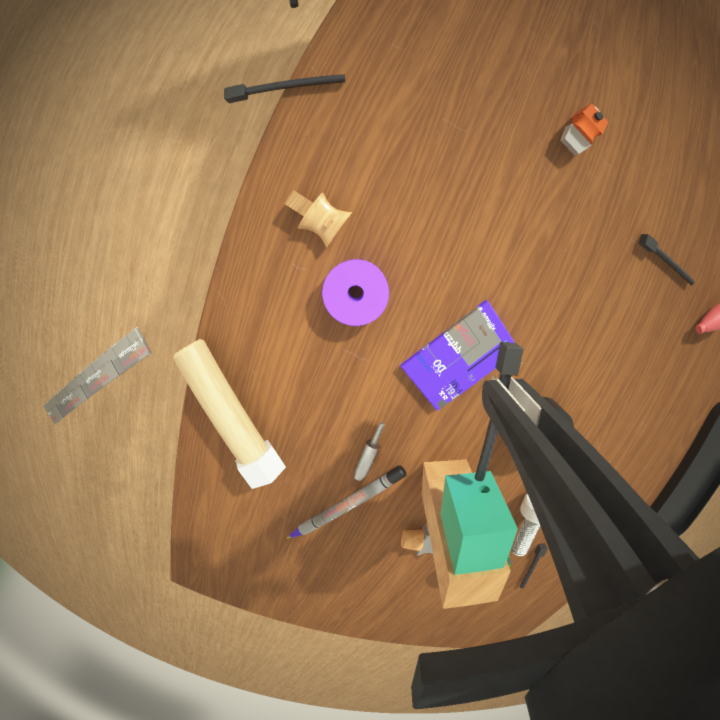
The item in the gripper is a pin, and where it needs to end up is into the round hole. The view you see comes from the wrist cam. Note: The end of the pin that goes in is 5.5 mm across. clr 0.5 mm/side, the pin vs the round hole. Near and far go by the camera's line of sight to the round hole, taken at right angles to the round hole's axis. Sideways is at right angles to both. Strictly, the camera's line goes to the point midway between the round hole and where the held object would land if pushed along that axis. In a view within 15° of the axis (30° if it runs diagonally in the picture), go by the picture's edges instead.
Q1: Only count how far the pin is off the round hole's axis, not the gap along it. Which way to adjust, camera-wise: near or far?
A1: Near.
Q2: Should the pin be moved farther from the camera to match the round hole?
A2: No
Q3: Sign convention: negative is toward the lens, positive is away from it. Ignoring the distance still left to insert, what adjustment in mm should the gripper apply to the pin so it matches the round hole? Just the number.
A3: -1.7
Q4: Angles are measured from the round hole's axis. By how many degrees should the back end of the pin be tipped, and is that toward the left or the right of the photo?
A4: 5°, toward the left.
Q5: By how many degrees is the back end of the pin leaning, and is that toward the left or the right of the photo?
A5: 5°, toward the right.
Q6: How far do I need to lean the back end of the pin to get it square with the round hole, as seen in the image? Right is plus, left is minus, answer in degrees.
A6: -5°
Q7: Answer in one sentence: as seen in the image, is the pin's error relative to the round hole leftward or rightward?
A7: Its error is leftward.
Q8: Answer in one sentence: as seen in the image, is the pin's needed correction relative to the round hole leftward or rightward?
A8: Its needed correction is rightward.
